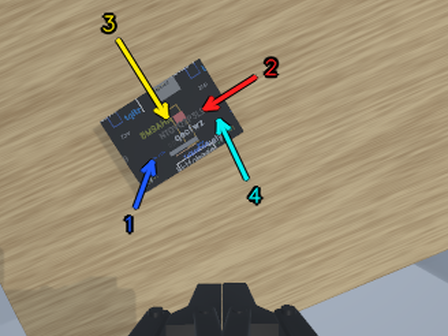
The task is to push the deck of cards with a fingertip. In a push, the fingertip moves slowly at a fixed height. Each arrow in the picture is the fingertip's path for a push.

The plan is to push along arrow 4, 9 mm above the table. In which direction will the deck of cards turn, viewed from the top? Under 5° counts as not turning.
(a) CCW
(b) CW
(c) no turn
a
